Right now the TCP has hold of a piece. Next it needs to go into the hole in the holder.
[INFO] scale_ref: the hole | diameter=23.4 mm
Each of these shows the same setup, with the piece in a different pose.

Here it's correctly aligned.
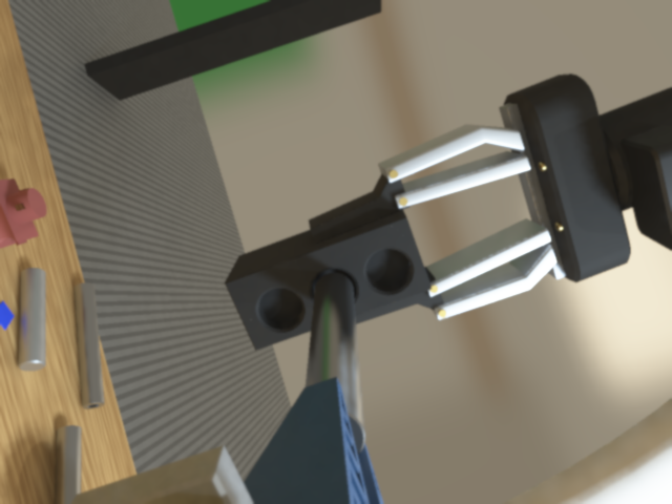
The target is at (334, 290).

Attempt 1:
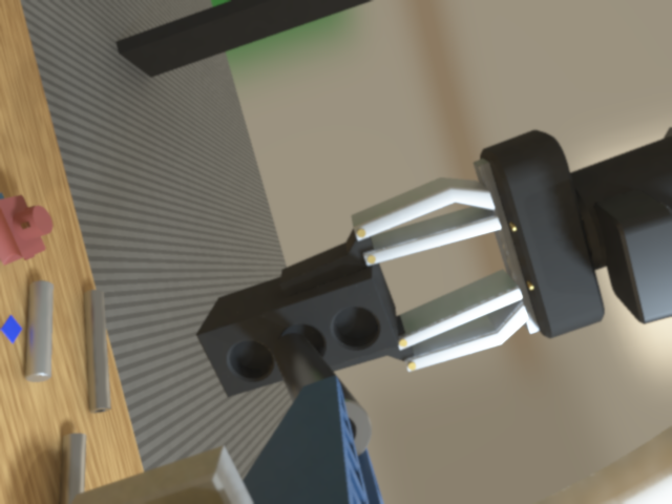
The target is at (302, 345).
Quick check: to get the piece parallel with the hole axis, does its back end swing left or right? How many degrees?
left, 9 degrees
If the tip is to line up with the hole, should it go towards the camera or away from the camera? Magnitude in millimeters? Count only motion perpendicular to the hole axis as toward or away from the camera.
towards, 3 mm
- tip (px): (292, 351)

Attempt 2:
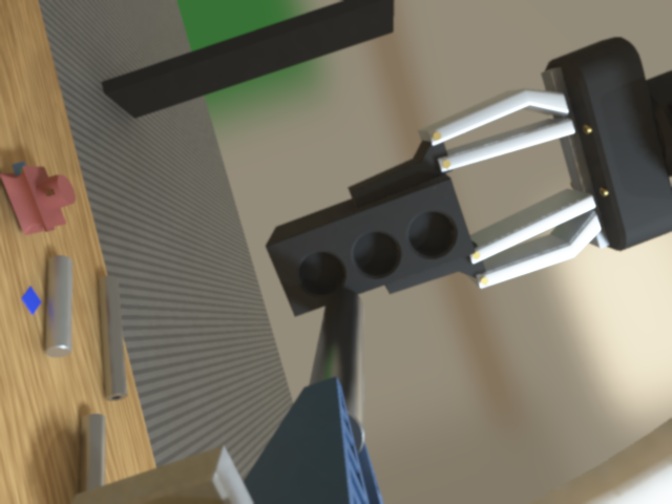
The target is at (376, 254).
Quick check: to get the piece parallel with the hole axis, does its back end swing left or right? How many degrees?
right, 1 degree
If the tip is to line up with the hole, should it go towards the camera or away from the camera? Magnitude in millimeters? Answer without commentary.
towards, 26 mm
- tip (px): (344, 307)
